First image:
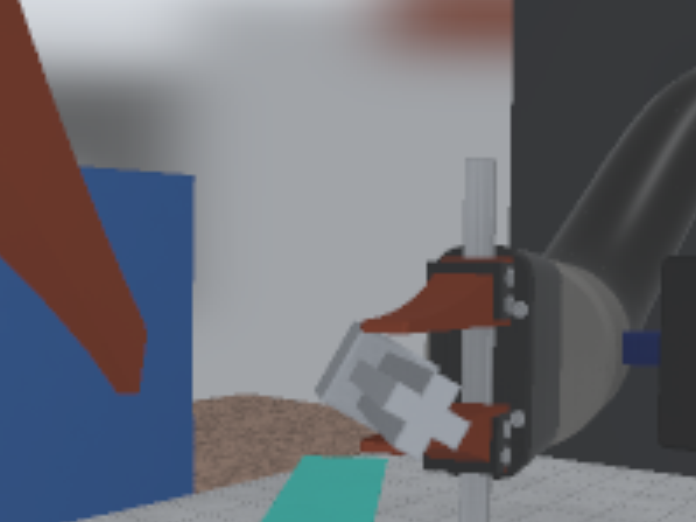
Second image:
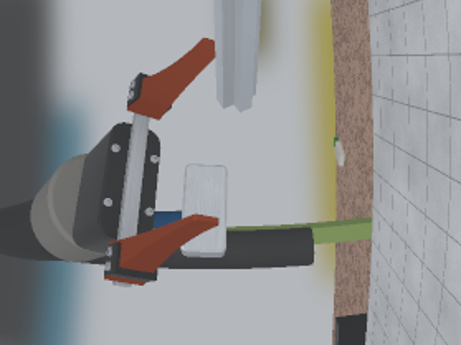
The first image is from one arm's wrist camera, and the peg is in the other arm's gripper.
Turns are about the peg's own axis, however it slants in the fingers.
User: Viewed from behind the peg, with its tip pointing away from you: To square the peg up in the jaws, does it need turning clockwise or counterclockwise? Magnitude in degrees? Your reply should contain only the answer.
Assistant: 29 degrees clockwise
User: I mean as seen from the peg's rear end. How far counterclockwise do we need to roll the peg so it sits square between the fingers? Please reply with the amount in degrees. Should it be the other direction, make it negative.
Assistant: -29
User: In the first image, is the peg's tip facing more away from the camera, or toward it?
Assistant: toward
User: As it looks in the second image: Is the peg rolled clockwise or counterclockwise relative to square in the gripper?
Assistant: counterclockwise
